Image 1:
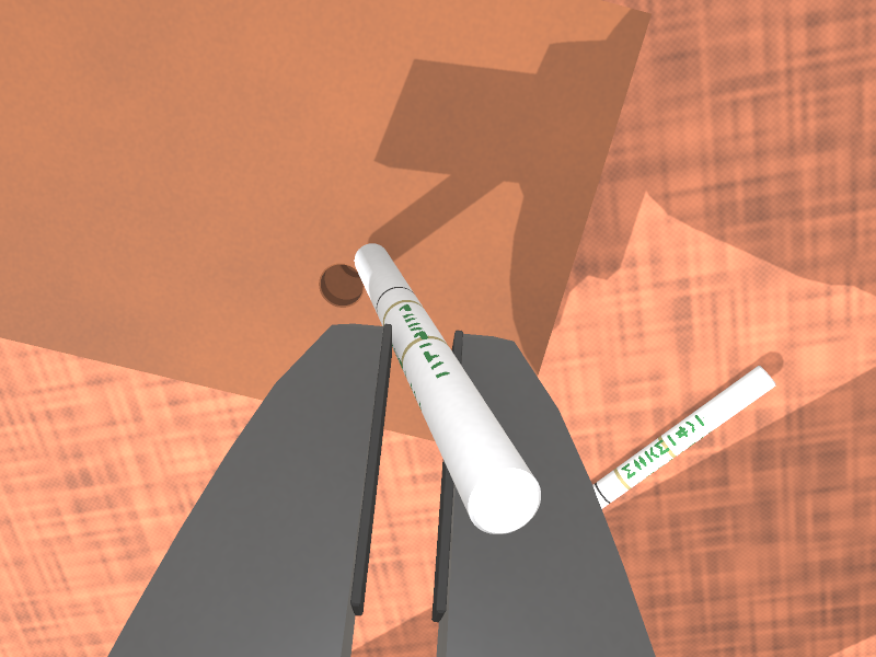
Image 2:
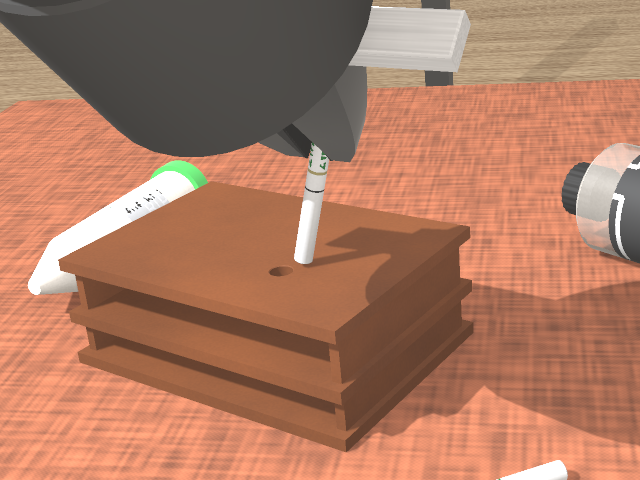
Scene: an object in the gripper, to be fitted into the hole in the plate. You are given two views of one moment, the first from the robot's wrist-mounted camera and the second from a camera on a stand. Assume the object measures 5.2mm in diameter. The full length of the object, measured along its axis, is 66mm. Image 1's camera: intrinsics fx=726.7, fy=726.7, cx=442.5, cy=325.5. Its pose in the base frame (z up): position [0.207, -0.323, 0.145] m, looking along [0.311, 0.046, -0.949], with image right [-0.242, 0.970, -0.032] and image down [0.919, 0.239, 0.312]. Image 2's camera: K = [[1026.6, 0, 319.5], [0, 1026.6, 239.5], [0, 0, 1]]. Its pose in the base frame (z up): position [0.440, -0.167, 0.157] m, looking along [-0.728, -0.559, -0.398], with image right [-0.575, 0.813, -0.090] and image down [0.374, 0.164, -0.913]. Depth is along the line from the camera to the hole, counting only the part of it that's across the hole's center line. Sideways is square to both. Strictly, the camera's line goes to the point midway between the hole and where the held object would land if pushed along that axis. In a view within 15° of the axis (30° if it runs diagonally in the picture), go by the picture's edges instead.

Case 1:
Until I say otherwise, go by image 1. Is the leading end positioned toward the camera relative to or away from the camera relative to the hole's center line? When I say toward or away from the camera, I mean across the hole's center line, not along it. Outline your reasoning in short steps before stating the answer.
Image 1: leading end at (371, 260), hole at (341, 285)
Image 2: leading end at (303, 259), hole at (281, 270)
Let g be the gap along the axis, d the offset away from image 1's camera, and s the offset to the right in image 1
s ≈ 1.9 mm
In image 1 it looks -5.7 mm out along the axis: 0.31 g + 0.95 d - 0.03 s = -5.7
In image 2 it looks 2.4 mm out along the axis: 0.91 g - 0.23 d - 0.36 s = 2.4
Solving: g = 1.7 mm, d = -6.5 mm
Answer: Toward
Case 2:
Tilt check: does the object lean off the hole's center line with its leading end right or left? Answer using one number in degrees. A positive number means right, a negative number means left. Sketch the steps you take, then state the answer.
Leading end at (371, 260)
50 mm back along its center line: (450, 402)
If it were straight, that would be at (298, 391)
The difference has a component of 135.8 px right
At about 11.43 px/mm, that's 135.8 / 11.43 = 11.9 mm
Its tail end leans asin(11.9 / 50) = 14° that way, so its leading end points left
Answer: -14
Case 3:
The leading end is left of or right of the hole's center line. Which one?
Right
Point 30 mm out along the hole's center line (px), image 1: (299, 352)
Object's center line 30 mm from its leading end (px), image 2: (318, 165)
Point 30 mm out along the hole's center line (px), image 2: (269, 169)
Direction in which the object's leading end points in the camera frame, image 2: [-0.14, 0.85, 0.51]
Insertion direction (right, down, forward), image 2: [0.09, 0.91, 0.40]
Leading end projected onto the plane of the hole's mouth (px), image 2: (303, 265)
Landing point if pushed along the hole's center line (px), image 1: (372, 257)
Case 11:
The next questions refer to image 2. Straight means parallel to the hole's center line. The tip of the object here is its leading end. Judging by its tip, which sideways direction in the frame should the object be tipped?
Right
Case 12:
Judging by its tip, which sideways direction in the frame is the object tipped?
Left
